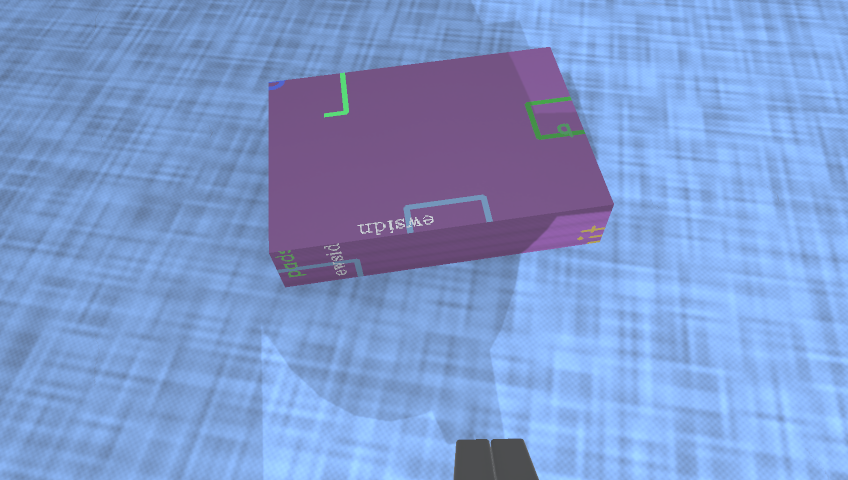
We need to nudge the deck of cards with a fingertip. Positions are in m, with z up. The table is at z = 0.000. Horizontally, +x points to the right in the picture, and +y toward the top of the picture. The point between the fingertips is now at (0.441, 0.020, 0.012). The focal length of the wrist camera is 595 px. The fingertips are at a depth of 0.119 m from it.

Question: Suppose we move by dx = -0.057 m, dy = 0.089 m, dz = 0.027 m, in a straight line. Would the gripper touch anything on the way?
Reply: No.

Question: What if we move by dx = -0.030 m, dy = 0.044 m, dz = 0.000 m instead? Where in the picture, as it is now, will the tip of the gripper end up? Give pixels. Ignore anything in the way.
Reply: (356, 280)

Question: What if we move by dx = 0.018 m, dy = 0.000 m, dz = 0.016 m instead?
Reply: (598, 450)

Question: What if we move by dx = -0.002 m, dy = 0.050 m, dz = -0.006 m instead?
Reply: (469, 268)
